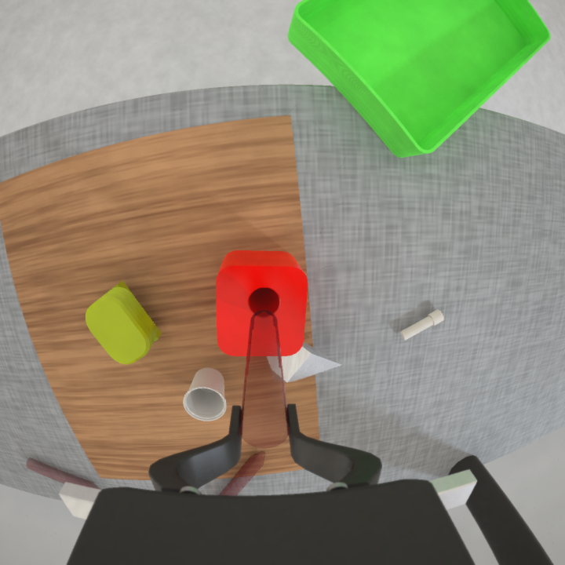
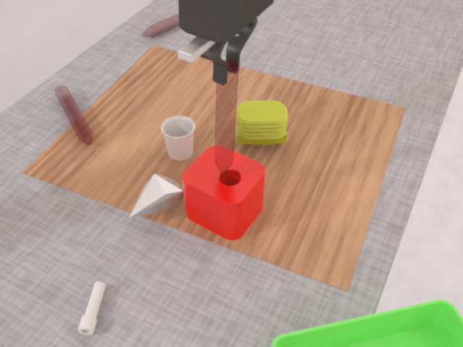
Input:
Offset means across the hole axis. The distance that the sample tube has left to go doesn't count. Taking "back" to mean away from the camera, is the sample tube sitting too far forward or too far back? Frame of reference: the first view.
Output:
too far back
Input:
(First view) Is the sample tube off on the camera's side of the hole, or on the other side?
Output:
the other side
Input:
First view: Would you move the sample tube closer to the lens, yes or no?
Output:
Yes
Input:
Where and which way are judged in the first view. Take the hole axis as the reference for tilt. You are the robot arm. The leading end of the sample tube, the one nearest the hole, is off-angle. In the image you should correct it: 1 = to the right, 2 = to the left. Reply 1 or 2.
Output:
2
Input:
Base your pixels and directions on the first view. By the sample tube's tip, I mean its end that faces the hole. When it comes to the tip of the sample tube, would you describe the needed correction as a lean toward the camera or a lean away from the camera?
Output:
Toward
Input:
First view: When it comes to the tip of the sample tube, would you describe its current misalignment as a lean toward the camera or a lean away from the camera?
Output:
Away
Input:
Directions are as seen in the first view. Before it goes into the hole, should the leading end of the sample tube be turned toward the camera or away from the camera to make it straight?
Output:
toward
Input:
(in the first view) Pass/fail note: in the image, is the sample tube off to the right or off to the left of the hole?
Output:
Off to the left
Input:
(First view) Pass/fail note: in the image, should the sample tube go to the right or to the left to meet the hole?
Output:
To the right
